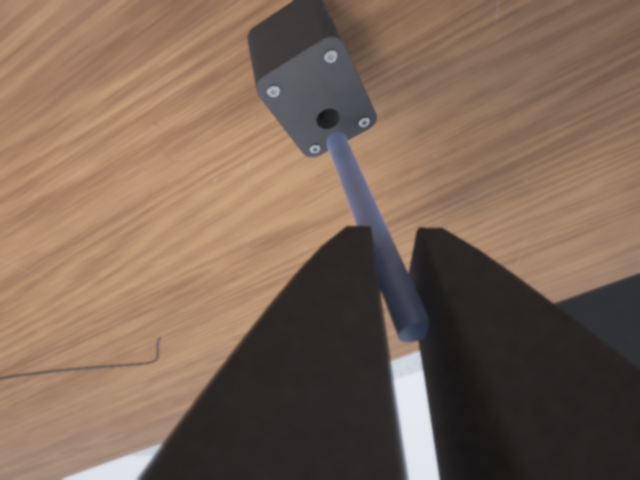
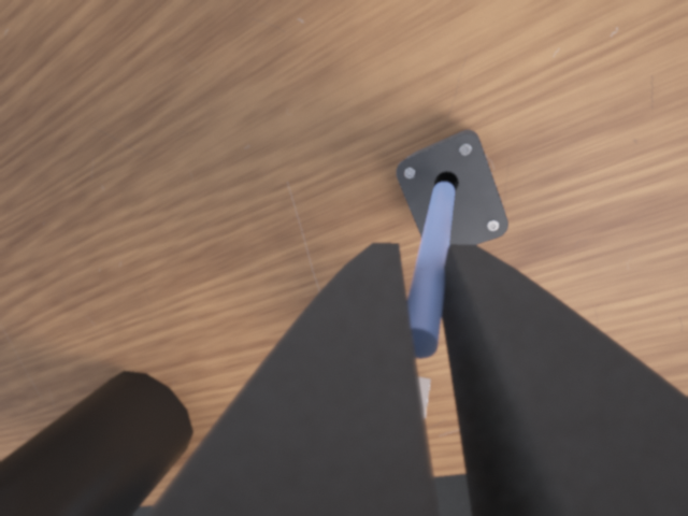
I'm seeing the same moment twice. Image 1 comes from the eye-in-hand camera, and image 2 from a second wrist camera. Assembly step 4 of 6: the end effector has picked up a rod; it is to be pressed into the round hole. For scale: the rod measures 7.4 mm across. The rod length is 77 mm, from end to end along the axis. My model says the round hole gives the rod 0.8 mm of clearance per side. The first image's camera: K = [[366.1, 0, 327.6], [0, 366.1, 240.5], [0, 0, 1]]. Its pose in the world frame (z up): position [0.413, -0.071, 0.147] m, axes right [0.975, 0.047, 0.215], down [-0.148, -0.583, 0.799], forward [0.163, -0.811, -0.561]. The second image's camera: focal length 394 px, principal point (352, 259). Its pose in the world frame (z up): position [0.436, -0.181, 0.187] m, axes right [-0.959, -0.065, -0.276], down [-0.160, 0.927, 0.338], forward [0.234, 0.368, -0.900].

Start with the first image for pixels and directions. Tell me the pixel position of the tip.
(336, 141)
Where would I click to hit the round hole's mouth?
(328, 119)
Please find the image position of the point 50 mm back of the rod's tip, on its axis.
(377, 239)
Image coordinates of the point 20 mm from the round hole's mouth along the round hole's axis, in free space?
(340, 154)
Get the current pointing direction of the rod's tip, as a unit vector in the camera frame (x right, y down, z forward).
[-0.19, -0.69, 0.70]
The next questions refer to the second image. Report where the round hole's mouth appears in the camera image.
(446, 183)
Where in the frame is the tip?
(443, 192)
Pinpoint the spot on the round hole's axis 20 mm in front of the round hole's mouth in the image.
(442, 193)
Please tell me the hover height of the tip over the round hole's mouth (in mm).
14.0 mm
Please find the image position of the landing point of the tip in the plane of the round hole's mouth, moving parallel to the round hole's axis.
(446, 185)
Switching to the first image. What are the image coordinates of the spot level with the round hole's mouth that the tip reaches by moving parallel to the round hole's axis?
(327, 117)
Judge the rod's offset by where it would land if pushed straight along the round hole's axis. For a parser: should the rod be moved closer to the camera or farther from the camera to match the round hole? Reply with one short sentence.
It should be moved farther from the camera.
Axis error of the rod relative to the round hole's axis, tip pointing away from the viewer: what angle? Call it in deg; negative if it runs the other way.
+10.1
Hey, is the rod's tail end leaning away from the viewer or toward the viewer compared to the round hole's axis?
toward
